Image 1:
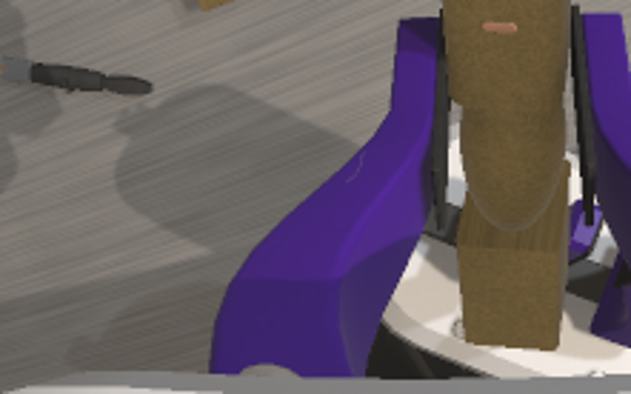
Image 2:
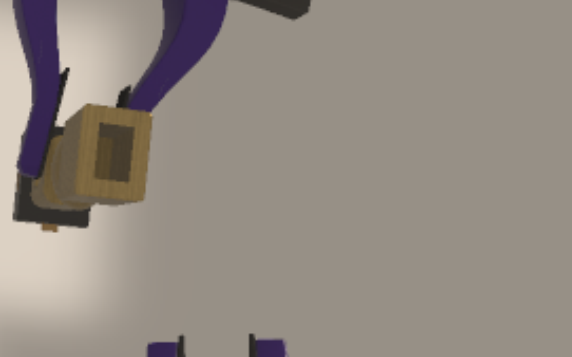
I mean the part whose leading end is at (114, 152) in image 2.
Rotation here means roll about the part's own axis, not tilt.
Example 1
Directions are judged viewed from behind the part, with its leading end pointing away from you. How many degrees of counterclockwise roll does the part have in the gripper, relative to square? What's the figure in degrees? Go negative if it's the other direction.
-8

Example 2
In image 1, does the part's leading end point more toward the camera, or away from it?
Away

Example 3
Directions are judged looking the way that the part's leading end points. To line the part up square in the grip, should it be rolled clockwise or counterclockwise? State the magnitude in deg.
Counterclockwise, 8 degrees
